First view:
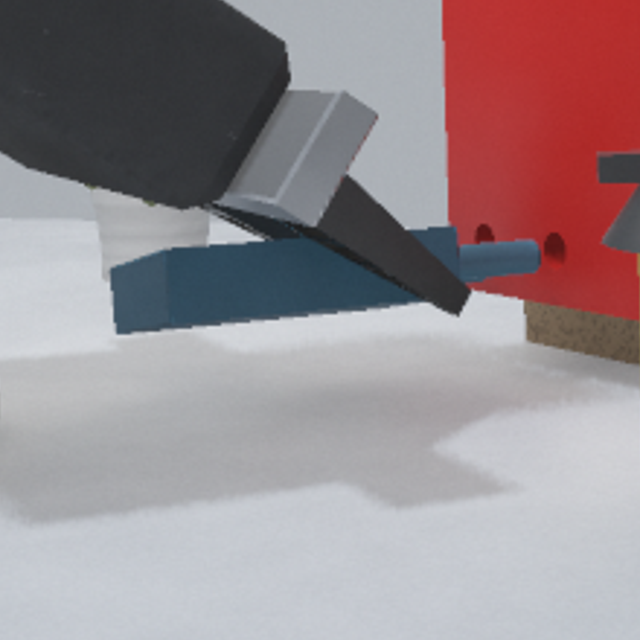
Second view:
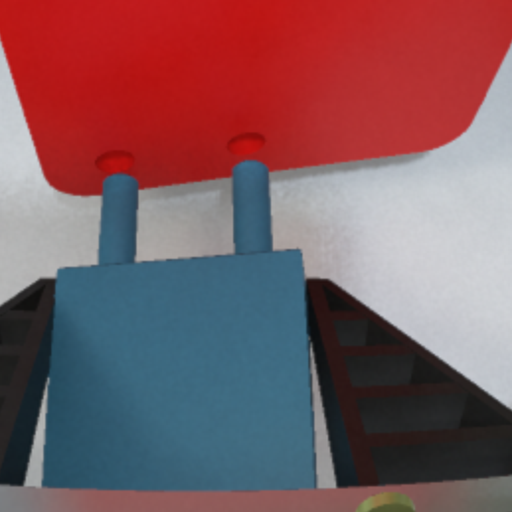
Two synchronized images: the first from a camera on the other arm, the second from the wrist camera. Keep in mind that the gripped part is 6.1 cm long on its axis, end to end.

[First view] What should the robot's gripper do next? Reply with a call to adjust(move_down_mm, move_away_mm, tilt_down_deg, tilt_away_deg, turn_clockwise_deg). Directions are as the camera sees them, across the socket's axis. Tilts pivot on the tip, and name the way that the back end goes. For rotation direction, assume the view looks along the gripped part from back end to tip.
adjust(-2.3, -0.2, 2, -9, 11)

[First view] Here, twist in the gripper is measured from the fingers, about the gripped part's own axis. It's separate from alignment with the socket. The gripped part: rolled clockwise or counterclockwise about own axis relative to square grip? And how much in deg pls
10.7° counterclockwise
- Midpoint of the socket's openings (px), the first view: (518, 245)
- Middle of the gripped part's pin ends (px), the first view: (508, 261)
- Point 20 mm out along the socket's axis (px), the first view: (415, 257)
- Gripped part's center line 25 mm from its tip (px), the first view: (364, 274)
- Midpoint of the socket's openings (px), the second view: (180, 152)
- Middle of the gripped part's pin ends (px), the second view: (184, 174)
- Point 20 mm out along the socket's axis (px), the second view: (203, 278)
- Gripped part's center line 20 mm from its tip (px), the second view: (183, 302)
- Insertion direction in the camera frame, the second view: [-0.16, -0.87, 0.47]
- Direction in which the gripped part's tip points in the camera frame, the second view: [0.00, -0.88, 0.48]
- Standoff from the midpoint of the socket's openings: 2.3 mm
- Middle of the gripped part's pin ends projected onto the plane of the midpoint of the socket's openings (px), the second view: (182, 160)
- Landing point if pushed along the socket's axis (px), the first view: (519, 259)

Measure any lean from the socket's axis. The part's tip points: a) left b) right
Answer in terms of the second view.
b

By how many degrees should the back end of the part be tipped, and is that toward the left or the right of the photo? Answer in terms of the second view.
9.1°, toward the right.
